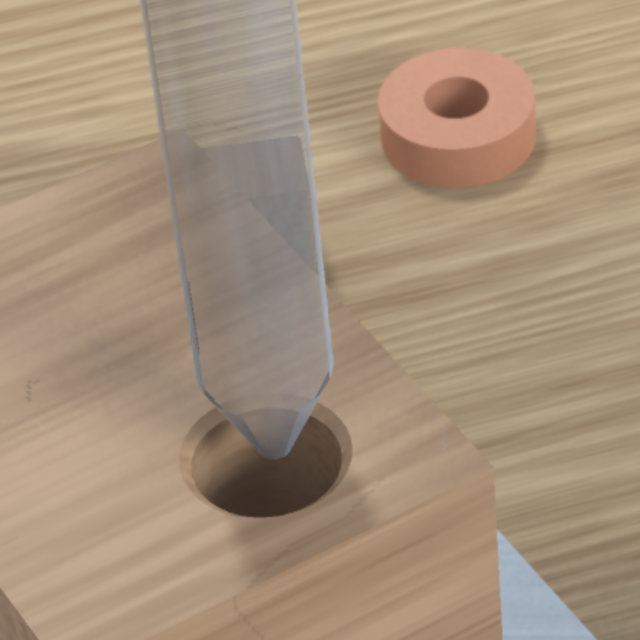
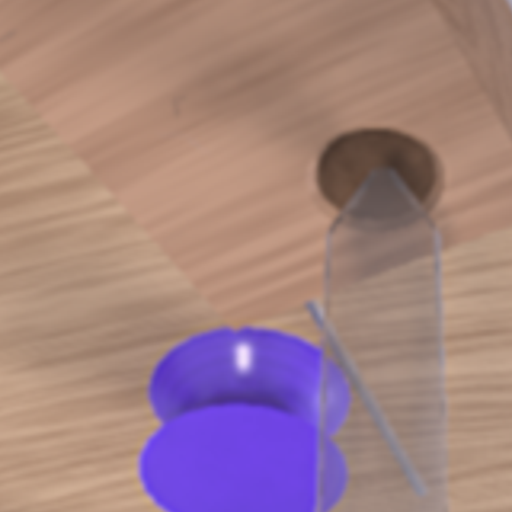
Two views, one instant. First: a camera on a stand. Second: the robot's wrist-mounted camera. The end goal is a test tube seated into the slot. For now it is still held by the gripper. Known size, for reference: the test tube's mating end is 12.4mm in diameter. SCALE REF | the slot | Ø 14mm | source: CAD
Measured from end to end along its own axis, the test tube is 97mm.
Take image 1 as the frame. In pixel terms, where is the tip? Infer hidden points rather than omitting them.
(274, 446)
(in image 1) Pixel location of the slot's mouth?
(265, 454)
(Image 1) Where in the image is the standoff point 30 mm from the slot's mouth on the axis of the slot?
(236, 211)
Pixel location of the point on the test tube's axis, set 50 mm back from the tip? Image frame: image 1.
(223, 45)
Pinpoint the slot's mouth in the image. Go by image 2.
(375, 180)
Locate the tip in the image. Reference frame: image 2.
(383, 177)
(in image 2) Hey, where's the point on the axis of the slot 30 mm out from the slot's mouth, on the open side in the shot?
(375, 361)
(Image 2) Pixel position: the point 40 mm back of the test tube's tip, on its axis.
(382, 449)
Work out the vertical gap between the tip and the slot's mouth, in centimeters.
0.02 cm
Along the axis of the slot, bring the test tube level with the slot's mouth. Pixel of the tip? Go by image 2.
(383, 176)
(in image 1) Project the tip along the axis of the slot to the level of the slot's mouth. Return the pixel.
(274, 448)
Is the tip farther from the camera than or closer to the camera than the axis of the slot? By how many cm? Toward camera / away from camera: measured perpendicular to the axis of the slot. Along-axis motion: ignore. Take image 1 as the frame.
farther, 0.06 cm
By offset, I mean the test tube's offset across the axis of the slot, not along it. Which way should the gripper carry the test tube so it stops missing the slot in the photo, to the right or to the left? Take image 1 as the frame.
It should carry it to the left.
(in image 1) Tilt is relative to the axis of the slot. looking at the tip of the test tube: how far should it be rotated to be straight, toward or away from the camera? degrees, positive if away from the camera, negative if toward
-4°
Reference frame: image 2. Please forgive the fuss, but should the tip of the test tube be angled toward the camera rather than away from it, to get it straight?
No
